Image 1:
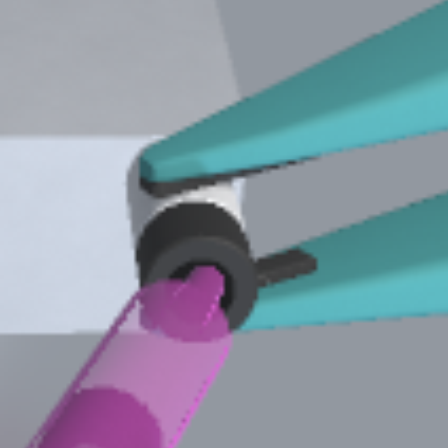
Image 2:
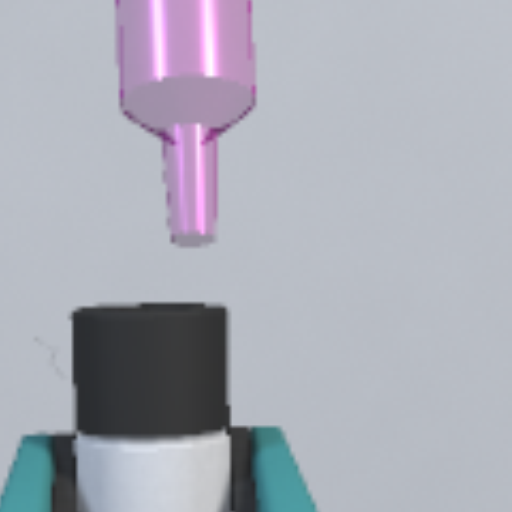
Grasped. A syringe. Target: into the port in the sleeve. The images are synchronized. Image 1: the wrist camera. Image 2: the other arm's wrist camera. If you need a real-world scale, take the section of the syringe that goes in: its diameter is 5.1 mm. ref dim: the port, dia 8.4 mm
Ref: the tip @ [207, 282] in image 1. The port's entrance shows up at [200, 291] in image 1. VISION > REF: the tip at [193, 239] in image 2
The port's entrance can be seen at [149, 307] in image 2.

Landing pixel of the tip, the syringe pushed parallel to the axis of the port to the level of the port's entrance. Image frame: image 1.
[202, 260]
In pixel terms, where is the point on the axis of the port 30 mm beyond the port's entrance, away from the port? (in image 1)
[225, 416]
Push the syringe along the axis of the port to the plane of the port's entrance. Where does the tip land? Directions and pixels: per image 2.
[194, 306]
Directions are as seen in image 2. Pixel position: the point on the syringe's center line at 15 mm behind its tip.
[186, 81]
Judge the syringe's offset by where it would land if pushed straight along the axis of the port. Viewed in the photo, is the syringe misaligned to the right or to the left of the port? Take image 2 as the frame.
Right
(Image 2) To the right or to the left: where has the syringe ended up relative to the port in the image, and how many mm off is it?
To the right, 4.1 mm
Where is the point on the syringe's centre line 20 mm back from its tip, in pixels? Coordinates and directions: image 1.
[156, 362]
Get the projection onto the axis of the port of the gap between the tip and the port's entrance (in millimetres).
6.0
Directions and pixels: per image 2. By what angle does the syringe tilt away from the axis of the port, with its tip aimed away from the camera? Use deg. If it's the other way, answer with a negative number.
-20.8
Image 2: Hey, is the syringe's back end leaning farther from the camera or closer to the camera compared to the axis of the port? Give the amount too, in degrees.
20.8° farther
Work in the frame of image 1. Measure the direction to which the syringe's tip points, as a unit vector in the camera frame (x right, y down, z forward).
[0.33, -0.53, 0.78]
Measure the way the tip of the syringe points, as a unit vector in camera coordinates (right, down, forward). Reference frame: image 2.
[0.04, 0.98, -0.20]
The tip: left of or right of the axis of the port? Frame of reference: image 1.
Right
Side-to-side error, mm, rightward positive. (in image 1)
1.0 mm
